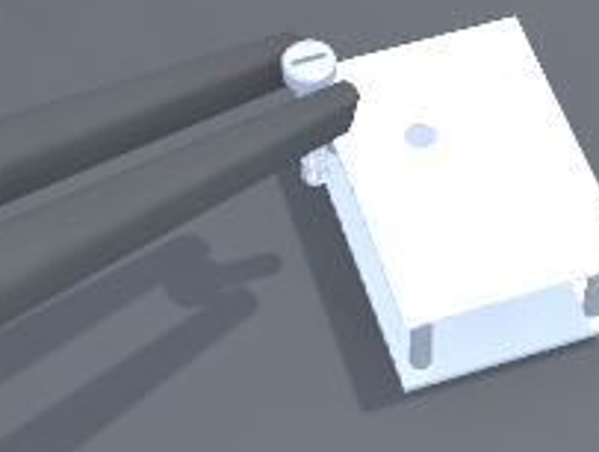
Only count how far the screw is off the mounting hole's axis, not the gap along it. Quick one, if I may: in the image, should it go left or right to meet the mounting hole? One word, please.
right
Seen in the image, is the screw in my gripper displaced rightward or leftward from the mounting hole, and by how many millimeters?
Leftward, 23 mm
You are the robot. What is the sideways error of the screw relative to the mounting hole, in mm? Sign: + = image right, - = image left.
-23 mm
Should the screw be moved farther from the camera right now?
Yes
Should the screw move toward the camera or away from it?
away
